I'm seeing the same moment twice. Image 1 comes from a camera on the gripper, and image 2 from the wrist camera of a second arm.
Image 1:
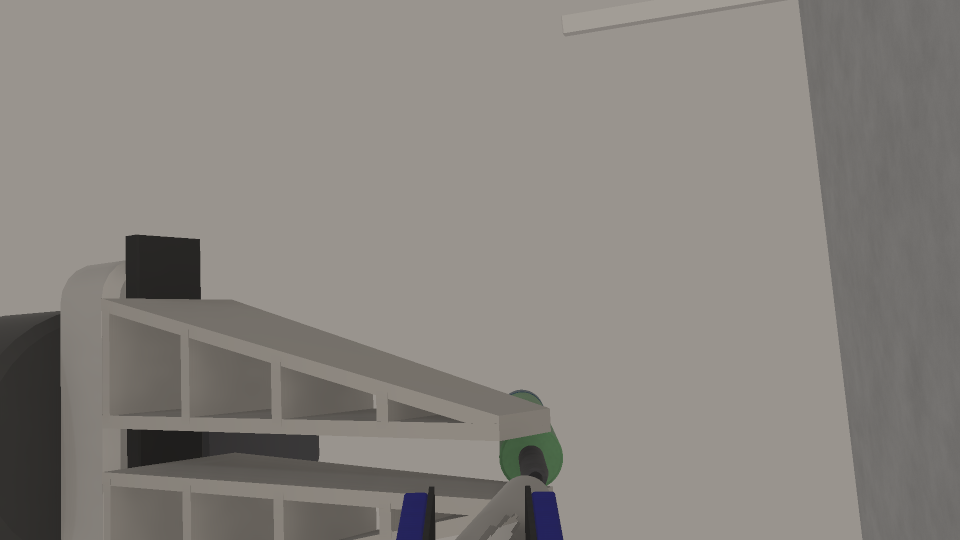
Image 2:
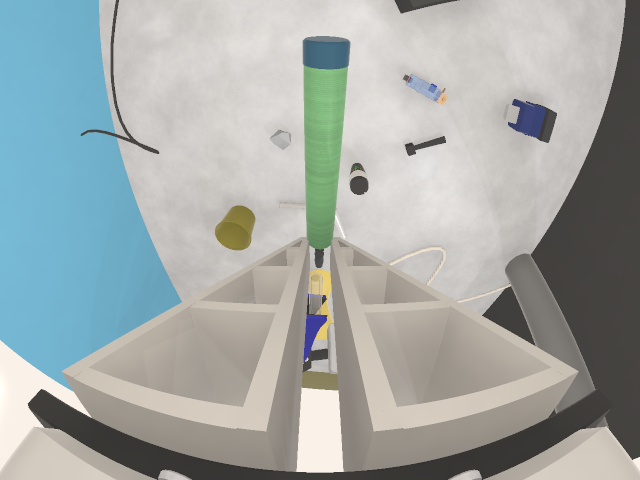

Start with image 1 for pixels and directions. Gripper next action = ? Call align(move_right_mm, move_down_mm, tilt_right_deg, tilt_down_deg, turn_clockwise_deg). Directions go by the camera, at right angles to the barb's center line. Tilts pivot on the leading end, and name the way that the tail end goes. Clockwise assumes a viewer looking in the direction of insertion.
align(2.0, -1.8, 9, 0, 0)
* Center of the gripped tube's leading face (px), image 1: (525, 502)
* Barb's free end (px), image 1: (535, 478)
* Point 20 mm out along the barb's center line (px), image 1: (540, 501)
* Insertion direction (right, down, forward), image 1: [0.02, 0.05, 1.00]
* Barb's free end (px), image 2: (318, 265)
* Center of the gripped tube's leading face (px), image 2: (315, 277)
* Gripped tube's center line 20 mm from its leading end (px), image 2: (315, 296)
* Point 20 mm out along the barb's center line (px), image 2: (318, 281)
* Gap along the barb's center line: 11.0 mm
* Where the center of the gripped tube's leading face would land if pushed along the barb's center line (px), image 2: (315, 268)
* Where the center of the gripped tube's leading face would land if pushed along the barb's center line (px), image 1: (524, 489)
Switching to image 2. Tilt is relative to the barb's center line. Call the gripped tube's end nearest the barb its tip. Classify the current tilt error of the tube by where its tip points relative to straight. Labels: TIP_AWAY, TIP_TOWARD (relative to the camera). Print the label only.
TIP_AWAY
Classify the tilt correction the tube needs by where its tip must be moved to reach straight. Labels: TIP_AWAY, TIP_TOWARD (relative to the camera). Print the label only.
TIP_TOWARD
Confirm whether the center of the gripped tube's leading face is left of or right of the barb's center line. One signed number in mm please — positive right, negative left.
-1.7
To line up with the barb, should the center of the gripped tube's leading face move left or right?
Right
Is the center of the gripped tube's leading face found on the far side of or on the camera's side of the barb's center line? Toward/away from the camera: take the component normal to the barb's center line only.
Camera's side
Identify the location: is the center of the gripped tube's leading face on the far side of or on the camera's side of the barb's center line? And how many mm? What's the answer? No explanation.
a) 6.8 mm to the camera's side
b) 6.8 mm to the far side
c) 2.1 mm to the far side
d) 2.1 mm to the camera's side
d
